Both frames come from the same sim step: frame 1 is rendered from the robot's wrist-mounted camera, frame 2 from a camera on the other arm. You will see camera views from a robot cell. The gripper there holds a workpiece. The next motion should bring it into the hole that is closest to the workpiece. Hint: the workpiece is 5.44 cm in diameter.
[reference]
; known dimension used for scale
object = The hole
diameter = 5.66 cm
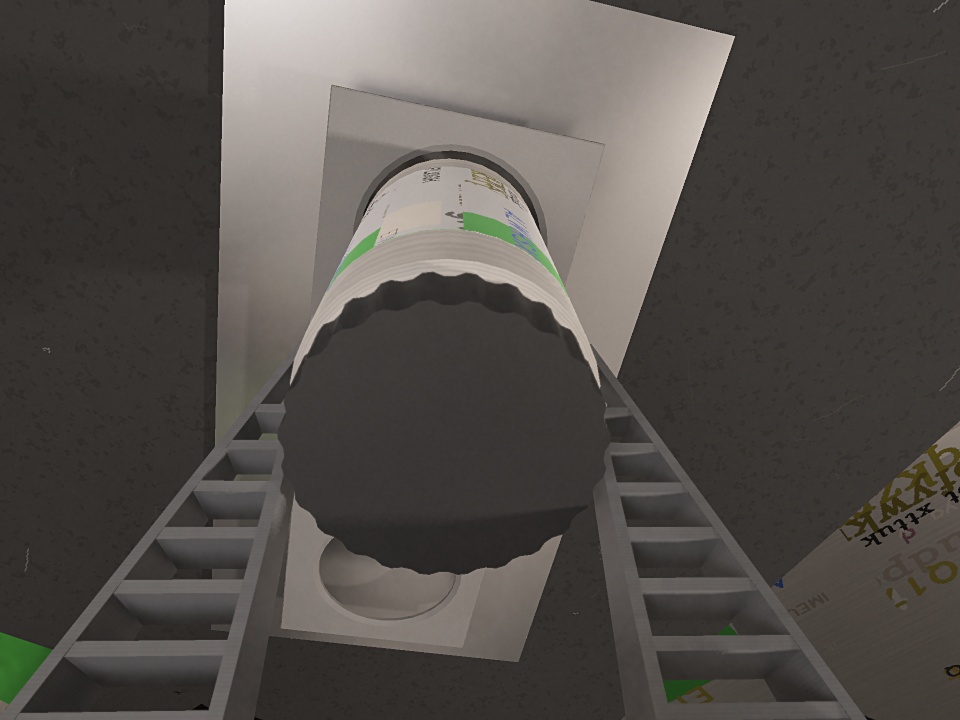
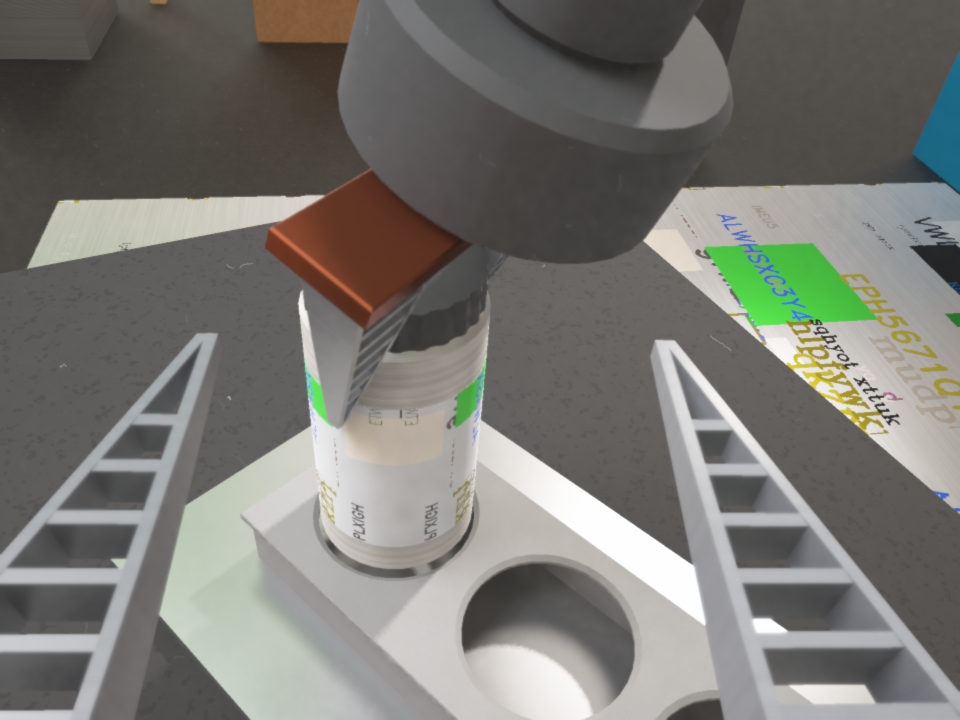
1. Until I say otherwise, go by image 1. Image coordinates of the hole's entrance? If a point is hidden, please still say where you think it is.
[450, 245]
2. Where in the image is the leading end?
[449, 248]
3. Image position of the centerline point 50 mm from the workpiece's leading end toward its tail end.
[448, 310]
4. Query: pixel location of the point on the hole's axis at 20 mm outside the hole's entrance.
[450, 266]
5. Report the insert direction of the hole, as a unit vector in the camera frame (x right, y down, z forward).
[-0.04, -0.45, 0.89]
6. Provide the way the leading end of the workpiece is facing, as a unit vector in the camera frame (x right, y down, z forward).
[-0.04, -0.45, 0.89]
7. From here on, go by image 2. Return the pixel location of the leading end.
[397, 508]
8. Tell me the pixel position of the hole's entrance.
[397, 509]
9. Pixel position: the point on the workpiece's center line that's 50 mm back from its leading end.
[396, 410]
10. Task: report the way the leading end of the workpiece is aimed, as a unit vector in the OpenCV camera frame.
[-0.07, 0.75, 0.65]
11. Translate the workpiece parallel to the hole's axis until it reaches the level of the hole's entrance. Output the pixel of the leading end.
[397, 510]
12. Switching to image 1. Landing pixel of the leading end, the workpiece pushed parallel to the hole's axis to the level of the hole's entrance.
[449, 246]
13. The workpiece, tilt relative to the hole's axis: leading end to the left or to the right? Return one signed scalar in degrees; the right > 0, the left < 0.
0
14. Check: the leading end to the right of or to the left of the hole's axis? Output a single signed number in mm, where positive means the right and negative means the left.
-0.5
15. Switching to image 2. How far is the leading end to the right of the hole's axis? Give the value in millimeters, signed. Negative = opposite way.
0.0
